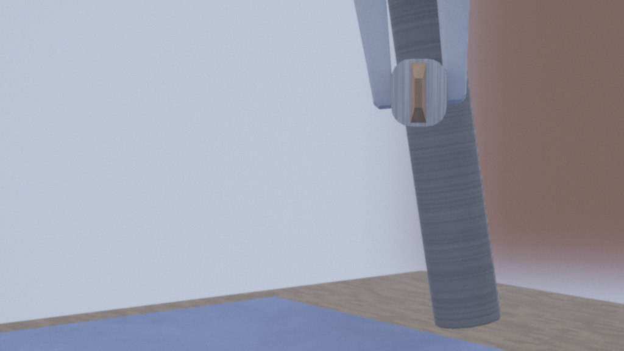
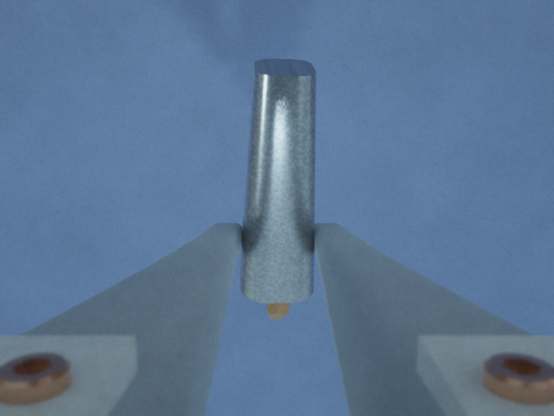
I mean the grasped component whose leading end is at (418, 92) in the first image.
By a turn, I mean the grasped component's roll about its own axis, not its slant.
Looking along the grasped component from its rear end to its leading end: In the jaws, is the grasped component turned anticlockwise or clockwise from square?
anticlockwise
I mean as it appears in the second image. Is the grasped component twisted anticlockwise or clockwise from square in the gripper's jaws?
anticlockwise
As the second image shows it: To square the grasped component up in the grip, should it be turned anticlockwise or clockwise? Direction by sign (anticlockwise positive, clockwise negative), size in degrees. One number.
-4
